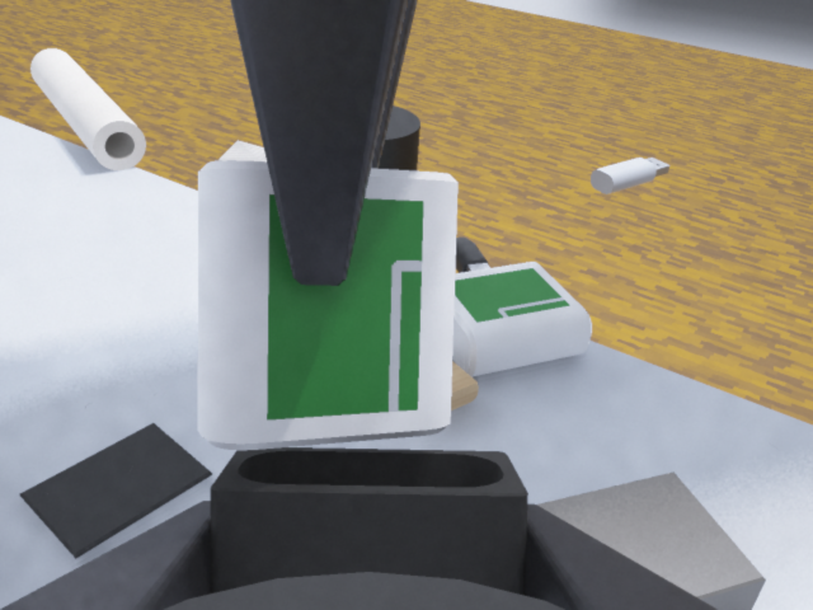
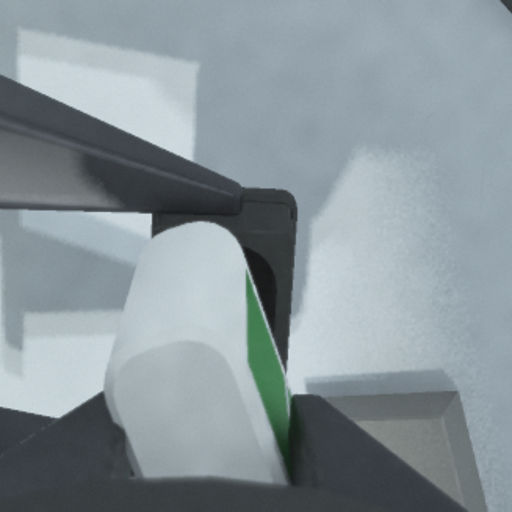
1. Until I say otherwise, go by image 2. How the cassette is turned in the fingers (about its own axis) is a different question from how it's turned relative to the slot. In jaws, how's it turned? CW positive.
-22°
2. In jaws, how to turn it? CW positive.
+22°
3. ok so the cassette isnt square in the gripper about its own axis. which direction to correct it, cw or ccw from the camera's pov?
cw
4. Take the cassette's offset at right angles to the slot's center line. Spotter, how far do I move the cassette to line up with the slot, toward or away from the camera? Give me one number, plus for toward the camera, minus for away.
-7.7 mm
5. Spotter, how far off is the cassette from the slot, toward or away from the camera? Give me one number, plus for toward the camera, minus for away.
+7.7 mm
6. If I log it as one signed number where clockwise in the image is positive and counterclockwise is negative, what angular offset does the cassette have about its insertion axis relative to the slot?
-22°
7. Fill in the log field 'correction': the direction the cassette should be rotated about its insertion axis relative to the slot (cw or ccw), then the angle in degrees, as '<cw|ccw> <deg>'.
cw 22
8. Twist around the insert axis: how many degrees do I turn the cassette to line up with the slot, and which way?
22°, clockwise
